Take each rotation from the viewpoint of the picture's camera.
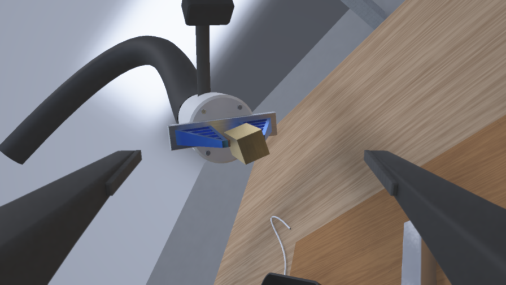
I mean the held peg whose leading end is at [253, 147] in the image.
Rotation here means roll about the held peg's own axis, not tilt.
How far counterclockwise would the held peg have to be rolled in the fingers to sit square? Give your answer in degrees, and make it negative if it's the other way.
-15
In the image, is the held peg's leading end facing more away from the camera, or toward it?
Toward
